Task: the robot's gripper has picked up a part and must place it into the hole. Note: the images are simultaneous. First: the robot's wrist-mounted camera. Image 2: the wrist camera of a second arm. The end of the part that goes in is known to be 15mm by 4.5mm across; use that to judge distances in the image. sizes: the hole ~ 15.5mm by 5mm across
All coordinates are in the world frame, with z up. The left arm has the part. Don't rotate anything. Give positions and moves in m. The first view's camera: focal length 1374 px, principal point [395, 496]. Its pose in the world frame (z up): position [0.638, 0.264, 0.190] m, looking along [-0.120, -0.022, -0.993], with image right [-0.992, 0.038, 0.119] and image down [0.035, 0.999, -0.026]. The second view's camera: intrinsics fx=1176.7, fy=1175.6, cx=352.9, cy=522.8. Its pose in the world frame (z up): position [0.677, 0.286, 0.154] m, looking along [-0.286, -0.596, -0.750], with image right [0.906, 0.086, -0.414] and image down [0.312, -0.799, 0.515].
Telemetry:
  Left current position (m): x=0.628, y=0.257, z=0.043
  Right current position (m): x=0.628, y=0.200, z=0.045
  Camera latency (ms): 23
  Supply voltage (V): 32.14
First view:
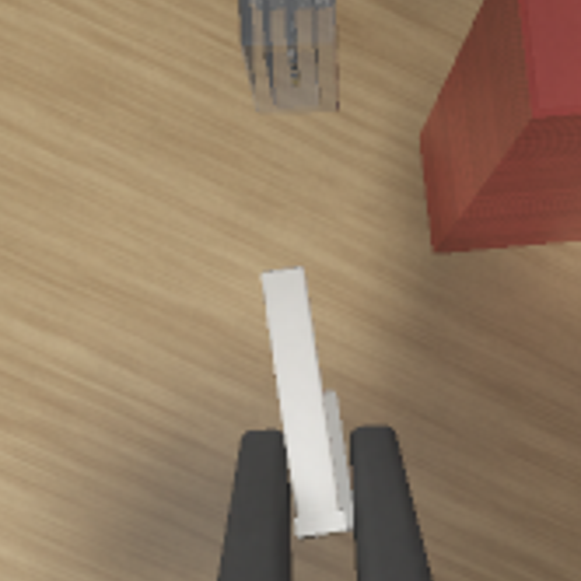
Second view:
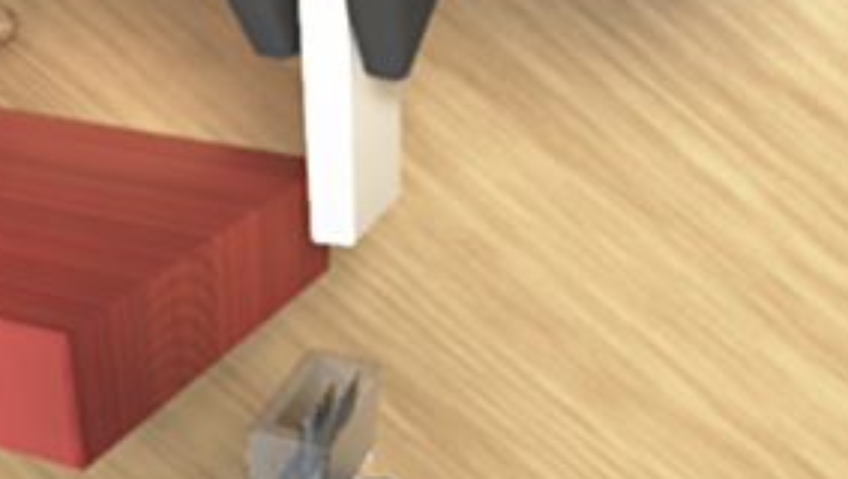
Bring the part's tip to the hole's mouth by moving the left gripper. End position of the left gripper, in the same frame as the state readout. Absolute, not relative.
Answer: x=0.626, y=0.236, z=0.046

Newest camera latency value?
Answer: 23 ms
